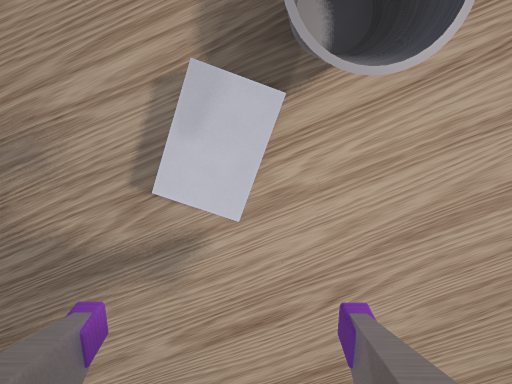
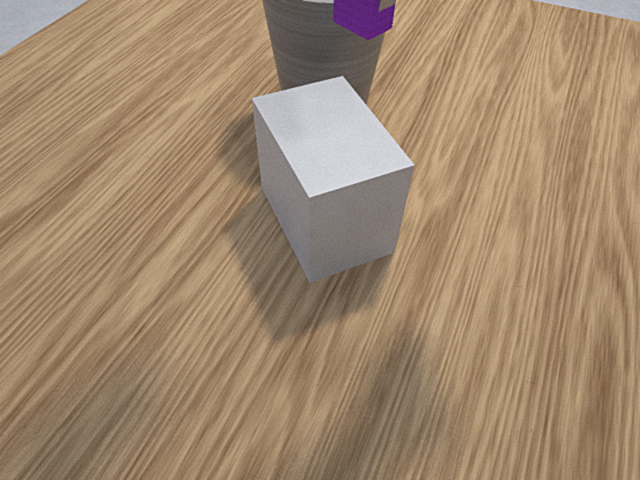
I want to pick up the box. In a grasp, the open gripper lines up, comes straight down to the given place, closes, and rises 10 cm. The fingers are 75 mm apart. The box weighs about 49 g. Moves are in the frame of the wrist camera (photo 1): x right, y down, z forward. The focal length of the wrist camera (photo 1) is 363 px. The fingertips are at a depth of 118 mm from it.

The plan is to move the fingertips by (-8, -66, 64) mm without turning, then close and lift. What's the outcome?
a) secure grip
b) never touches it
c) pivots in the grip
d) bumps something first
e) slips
a

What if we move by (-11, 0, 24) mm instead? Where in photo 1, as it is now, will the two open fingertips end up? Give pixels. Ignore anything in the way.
(104, 296) and (295, 297)

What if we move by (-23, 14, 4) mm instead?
(44, 354) and (267, 355)

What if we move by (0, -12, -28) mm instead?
(61, 309) and (363, 310)

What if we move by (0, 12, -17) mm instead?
(82, 381) and (352, 382)
